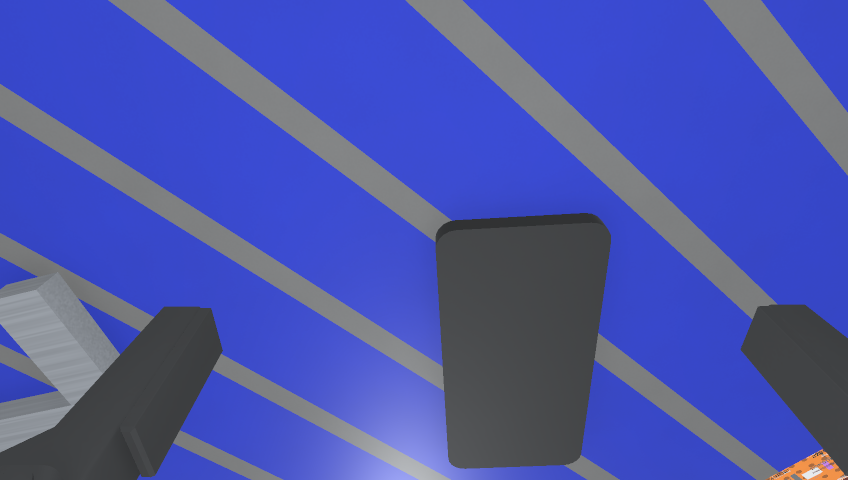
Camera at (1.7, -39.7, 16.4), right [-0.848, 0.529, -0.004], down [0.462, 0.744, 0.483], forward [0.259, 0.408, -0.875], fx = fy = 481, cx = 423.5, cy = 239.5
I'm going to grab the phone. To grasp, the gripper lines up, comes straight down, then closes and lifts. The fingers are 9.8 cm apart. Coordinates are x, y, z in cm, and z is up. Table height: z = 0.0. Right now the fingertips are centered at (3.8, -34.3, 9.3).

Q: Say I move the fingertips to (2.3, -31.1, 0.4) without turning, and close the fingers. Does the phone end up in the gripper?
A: No

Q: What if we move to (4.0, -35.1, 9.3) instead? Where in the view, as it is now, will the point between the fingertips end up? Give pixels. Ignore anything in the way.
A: (450, 302)

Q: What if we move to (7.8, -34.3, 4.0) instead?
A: (347, 269)
